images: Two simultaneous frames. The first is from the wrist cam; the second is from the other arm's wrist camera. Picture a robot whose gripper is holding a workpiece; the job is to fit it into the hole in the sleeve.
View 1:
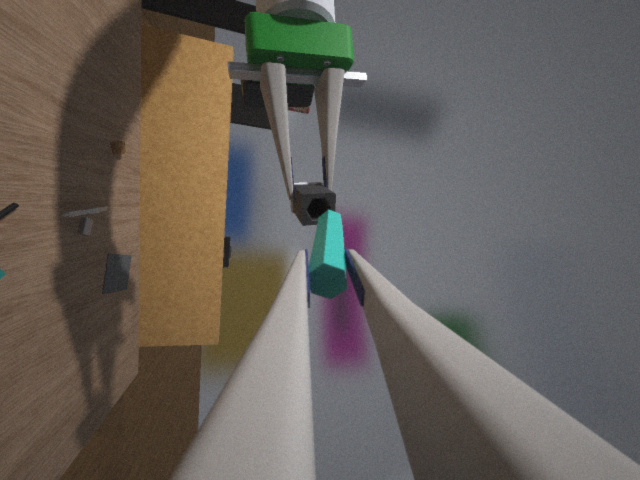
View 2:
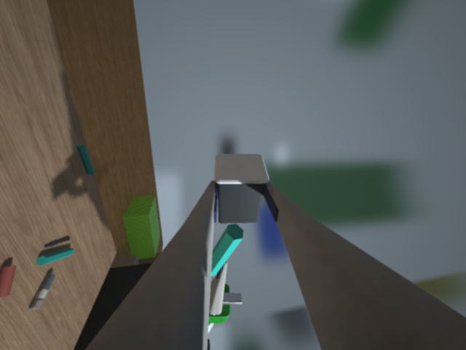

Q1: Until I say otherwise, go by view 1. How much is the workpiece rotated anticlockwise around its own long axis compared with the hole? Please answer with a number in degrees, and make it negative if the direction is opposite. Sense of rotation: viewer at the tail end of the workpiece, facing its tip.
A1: -19

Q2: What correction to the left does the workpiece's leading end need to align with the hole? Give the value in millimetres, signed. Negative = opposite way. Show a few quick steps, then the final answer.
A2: Tip at (330, 221), hole at (318, 209)
Gap along the axis ≈ 27.6 mm
Pushed straight in, it lands at (318, 209)
Its miss has a component of 0.1 px to the left
Scale that way ≈ 1.33 px/mm
Offset = 0.1 / 1.33 = 0.1 mm
Final answer: -0.1

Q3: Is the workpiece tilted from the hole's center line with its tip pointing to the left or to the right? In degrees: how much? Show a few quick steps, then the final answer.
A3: Tip at (330, 221)
50 mm back along its center line: (328, 257)
If it were straight, that would be at (366, 256)
The difference has a component of 35.3 px to the left
At about 2.13 px/mm, that's 35.3 / 2.13 = 16.6 mm
Its tail end leans asin(16.6 / 50) = 19° that way, so its tip points to the right
Final answer: right, 19°
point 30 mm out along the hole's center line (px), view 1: (332, 222)
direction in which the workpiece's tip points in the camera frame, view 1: [0.06, -0.38, 0.92]
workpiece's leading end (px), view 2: (235, 231)
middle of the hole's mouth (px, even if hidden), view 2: (237, 209)
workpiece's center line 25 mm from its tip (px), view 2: (224, 247)
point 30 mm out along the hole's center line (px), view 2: (235, 233)
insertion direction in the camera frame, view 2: [0.04, -0.77, -0.64]
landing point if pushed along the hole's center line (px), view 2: (237, 208)
